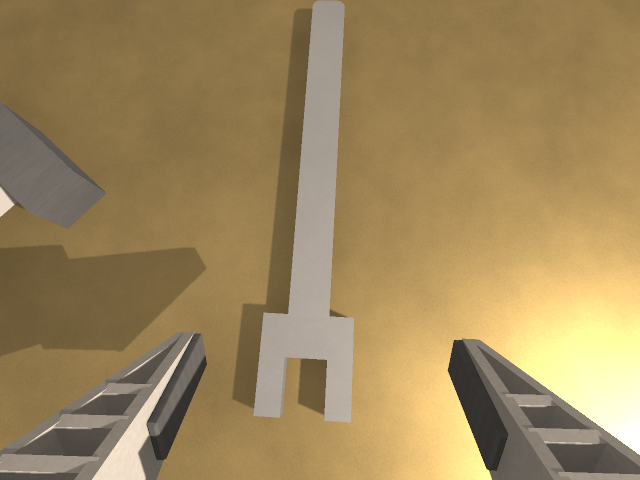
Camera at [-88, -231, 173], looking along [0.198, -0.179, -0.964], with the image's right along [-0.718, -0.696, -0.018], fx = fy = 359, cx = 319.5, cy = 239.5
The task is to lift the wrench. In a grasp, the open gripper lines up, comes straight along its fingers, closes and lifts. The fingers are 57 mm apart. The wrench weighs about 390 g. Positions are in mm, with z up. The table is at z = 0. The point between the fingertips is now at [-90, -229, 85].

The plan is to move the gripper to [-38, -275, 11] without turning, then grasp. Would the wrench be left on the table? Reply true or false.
false

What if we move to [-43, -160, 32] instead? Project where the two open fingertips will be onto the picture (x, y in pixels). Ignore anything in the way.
[29, 392] and [182, 396]

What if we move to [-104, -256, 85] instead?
[329, 304] and [570, 309]

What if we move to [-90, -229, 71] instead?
[222, 347] and [432, 352]
